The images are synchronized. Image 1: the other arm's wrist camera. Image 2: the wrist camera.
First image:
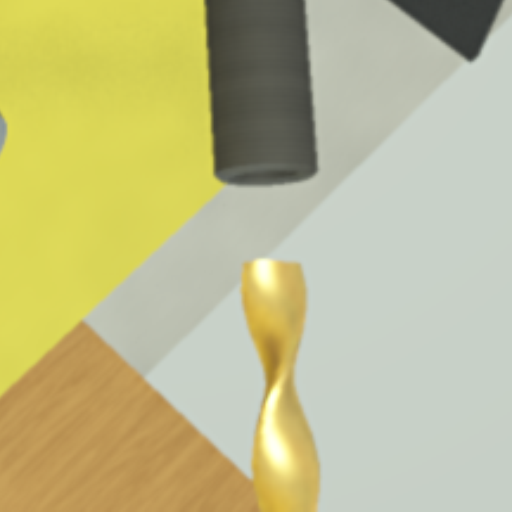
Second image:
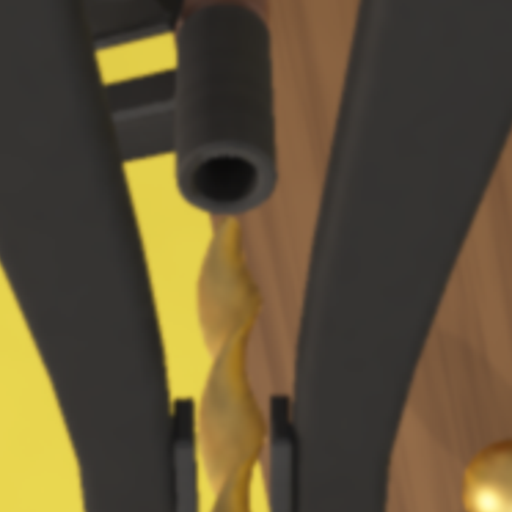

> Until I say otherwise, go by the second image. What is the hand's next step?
It's lined up and straight, so push it straight in.
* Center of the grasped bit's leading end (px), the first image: (272, 263)
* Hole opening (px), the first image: (266, 177)
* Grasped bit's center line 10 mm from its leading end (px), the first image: (280, 390)
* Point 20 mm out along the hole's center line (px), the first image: (283, 429)
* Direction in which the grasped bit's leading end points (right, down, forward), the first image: [-0.04, -0.93, 0.36]
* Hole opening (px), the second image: (226, 181)
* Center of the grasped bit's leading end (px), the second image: (227, 239)
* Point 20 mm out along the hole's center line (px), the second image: (230, 355)
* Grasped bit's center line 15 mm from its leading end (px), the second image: (231, 374)
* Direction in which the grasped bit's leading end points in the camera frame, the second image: [0.02, -0.76, 0.65]
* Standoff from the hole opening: 7 mm
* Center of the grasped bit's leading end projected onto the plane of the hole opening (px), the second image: (226, 181)
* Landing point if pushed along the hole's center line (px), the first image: (266, 177)
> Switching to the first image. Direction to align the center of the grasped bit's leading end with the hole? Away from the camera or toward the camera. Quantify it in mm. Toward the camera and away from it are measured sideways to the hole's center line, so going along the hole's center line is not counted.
0 mm
